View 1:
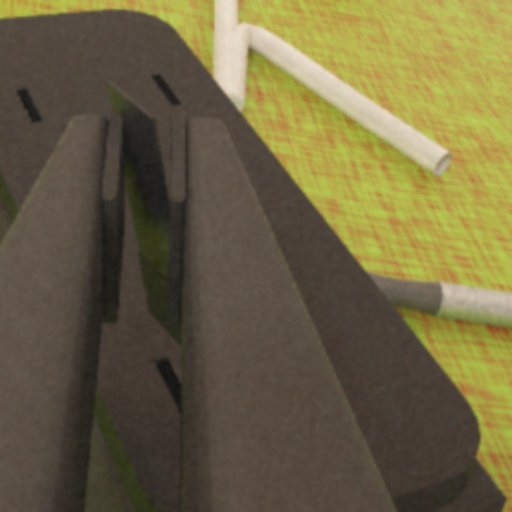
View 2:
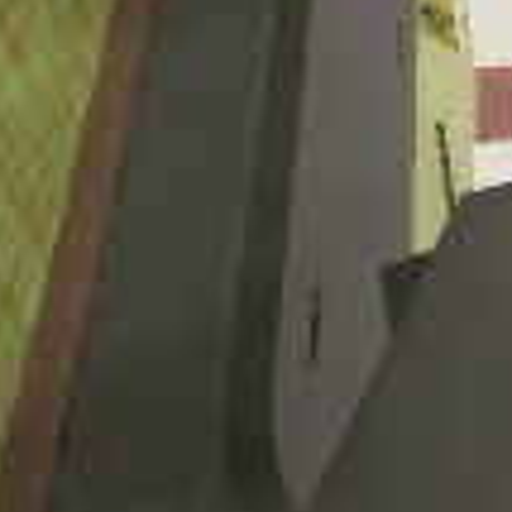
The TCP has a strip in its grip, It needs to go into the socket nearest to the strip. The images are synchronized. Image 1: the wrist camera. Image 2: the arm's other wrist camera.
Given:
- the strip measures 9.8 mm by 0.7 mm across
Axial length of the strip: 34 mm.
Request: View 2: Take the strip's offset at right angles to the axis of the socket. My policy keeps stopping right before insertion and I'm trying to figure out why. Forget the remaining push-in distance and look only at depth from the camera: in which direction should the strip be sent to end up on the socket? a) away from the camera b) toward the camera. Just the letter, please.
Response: a
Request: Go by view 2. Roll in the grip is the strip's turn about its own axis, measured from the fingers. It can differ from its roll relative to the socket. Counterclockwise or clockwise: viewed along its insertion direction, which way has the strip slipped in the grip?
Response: It has slipped counterclockwise in the grip.
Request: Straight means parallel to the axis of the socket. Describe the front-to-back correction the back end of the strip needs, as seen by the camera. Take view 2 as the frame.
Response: Leaning away from the camera
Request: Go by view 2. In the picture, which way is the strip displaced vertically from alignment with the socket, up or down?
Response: Up
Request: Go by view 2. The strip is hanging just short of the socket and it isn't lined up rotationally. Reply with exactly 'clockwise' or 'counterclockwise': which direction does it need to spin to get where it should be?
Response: clockwise
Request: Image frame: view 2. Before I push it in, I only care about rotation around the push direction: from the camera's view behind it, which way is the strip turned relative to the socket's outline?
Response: Counterclockwise
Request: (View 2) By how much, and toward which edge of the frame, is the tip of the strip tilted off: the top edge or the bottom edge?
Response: 10.0° toward the bottom edge
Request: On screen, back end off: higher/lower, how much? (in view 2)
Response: Higher, 10.0°
